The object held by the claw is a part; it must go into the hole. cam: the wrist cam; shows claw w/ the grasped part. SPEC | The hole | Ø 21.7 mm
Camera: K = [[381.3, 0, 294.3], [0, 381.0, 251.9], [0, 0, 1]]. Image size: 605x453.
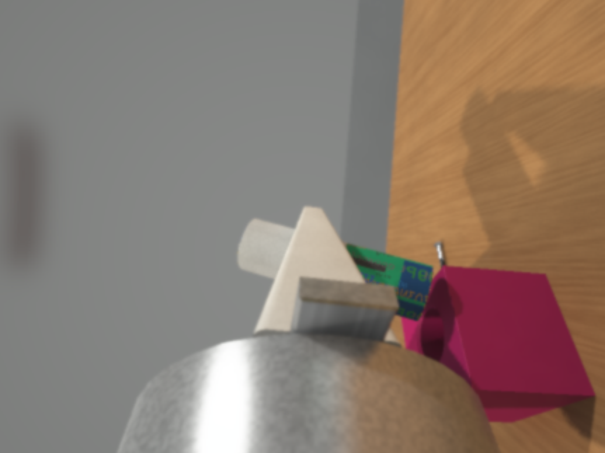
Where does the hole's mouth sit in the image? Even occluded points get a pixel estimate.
(429, 336)
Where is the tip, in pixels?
(425, 293)
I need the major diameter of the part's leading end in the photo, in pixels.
58 px
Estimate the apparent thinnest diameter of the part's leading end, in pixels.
7 px
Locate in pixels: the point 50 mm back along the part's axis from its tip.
(295, 257)
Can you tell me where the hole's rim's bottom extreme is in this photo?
(428, 364)
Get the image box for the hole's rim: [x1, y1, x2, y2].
[417, 308, 442, 365]
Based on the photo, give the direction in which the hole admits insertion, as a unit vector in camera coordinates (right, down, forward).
[0.99, 0.08, 0.09]
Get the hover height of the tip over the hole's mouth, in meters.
0.0070 m
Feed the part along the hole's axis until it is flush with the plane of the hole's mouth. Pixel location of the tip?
(443, 295)
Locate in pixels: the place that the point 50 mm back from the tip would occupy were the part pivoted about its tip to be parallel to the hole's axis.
(287, 283)
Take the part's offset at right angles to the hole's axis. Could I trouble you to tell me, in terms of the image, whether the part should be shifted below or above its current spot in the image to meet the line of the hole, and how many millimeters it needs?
Below, 15.5 mm
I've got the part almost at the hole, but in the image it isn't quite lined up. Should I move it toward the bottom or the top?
bottom
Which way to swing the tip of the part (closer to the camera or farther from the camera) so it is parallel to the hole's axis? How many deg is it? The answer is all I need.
Farther, 17°
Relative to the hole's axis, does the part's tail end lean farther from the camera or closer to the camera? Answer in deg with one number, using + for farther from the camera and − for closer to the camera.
17
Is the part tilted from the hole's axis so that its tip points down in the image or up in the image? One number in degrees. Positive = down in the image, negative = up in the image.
13
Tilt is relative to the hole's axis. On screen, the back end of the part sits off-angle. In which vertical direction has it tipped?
Up
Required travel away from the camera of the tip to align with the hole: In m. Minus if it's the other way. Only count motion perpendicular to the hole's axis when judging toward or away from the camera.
0.0110
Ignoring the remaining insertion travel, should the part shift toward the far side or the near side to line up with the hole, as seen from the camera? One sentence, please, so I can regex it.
It should shift toward the far side.
